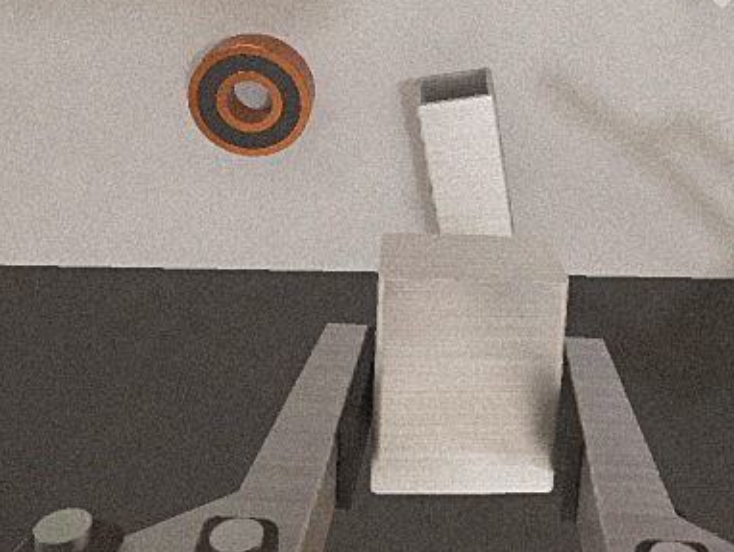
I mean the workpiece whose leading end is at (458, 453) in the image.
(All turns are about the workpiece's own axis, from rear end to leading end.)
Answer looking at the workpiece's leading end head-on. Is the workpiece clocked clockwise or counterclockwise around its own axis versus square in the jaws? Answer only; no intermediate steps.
clockwise
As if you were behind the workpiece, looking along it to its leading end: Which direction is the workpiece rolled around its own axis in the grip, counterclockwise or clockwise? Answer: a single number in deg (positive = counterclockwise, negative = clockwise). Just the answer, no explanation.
+4.9
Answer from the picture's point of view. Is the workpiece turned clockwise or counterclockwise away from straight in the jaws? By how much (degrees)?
counterclockwise, 4.9°
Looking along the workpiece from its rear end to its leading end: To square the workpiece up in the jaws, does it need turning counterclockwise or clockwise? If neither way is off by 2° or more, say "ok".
clockwise
